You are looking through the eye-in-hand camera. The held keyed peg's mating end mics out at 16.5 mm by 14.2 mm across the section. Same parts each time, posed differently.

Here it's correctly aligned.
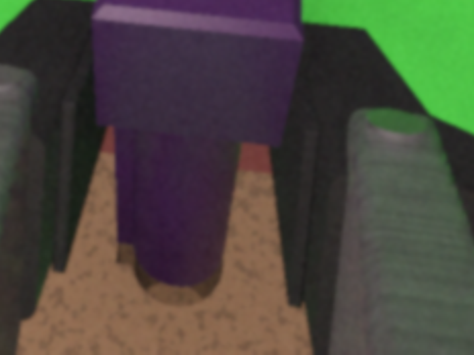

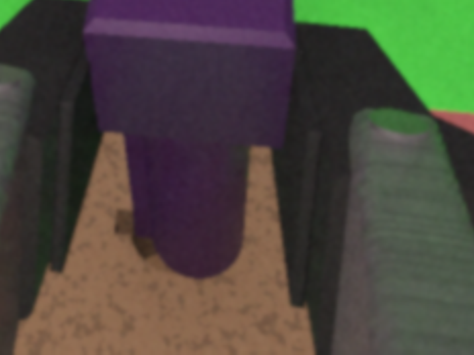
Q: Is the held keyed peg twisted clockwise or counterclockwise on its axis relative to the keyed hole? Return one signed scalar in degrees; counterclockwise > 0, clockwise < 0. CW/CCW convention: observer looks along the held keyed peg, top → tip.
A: -2
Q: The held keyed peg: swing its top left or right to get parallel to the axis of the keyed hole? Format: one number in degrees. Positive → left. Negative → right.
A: -3
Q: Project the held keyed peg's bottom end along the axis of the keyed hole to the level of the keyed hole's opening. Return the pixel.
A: (196,242)

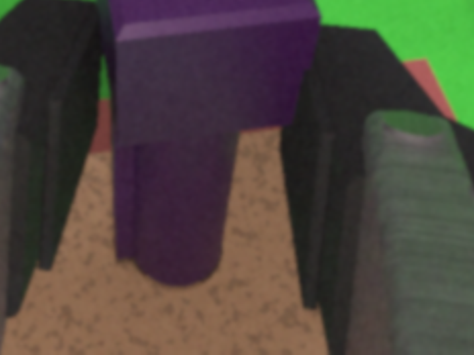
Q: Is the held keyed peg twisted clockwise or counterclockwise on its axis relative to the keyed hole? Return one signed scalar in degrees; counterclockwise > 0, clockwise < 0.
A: 0
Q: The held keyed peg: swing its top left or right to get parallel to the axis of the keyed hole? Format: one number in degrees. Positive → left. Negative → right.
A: 0
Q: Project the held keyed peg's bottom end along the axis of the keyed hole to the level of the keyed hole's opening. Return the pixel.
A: (175,242)

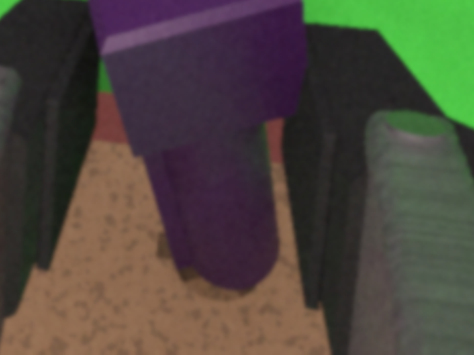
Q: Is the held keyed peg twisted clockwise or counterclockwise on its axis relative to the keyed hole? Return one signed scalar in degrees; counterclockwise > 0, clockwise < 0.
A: 19
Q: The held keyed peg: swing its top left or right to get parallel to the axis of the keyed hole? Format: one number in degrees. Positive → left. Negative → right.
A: -9
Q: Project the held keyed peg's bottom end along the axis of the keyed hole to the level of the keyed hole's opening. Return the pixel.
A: (231,255)

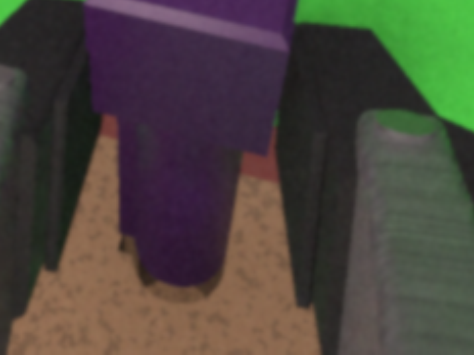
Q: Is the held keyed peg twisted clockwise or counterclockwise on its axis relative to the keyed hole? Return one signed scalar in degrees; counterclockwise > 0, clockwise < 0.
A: 0
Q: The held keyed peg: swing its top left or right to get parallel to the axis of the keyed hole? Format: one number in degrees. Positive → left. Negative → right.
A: 0
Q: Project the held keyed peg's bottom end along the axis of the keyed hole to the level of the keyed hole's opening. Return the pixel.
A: (179,255)

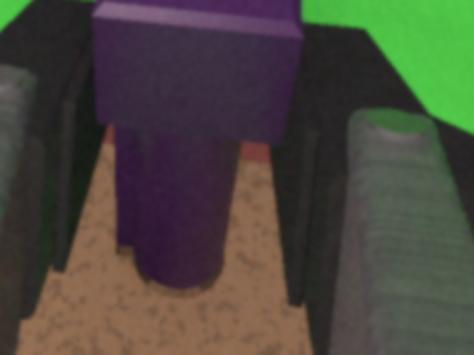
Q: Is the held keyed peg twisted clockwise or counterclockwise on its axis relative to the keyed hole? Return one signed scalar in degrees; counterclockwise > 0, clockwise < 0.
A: 0
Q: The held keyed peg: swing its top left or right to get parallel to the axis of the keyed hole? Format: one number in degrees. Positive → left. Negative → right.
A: 0
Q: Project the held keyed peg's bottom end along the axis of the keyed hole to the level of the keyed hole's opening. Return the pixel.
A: (177,249)

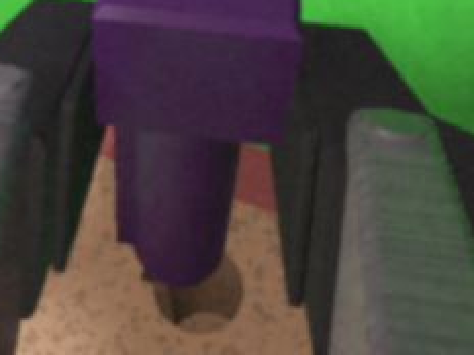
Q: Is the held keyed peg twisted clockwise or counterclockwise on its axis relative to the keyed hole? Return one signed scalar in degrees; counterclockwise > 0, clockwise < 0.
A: 15
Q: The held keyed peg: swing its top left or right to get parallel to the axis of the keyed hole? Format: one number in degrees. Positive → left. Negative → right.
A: 6
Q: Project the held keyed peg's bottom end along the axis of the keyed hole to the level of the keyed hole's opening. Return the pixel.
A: (184,282)

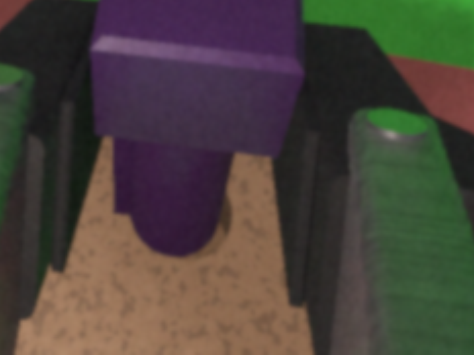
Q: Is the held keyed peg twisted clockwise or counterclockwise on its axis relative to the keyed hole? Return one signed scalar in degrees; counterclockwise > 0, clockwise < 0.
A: 6
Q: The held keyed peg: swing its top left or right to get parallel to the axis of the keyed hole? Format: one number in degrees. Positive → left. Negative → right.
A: 4
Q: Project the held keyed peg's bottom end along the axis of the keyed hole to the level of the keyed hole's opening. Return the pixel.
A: (174,215)
